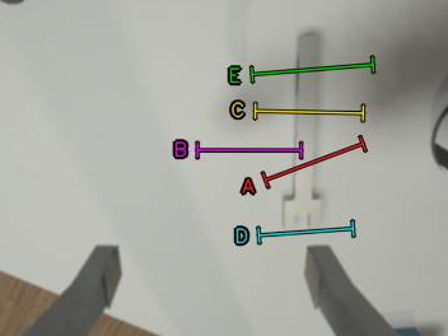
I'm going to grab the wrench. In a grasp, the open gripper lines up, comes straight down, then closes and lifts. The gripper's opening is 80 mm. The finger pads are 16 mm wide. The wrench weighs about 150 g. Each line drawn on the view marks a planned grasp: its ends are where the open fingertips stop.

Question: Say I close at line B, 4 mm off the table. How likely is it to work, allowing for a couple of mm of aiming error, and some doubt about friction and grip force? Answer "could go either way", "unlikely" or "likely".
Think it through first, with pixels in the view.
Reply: Open fingertips: (197, 150) and (301, 150)
Way in: a finger hits the wrench at (302, 161).
Answer: unlikely
